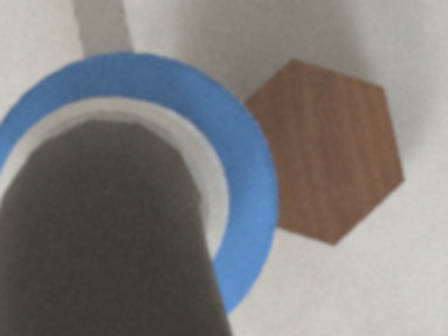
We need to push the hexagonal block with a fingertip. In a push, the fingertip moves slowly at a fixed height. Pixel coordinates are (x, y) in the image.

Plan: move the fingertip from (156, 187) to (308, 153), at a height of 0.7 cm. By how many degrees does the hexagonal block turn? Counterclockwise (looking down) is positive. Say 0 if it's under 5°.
0
